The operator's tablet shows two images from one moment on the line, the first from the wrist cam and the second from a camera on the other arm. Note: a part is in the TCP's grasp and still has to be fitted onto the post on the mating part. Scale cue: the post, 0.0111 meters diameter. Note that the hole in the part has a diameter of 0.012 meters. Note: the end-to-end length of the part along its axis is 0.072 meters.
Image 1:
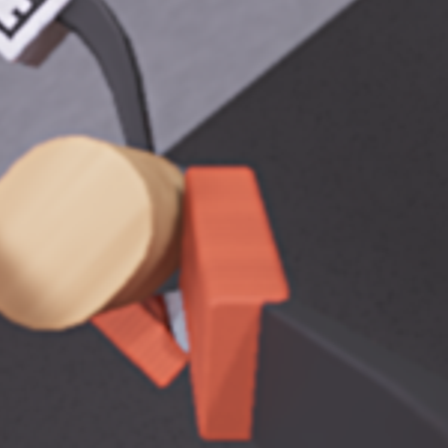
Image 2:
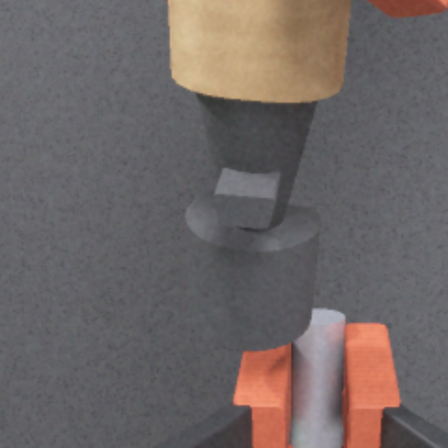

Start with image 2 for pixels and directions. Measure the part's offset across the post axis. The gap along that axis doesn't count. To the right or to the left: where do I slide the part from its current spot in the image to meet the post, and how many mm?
To the right, 12.9 mm

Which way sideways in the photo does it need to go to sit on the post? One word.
right

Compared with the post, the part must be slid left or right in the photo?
Right

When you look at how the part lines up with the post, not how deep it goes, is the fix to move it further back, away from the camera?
Yes

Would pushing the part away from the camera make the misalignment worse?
No

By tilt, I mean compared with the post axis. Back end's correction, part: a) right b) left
b

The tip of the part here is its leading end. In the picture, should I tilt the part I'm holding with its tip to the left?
No

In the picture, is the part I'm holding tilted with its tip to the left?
Yes

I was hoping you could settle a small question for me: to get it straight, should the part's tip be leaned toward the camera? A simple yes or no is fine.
Yes

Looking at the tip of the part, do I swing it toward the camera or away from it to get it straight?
Toward

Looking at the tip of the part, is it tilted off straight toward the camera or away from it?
Away
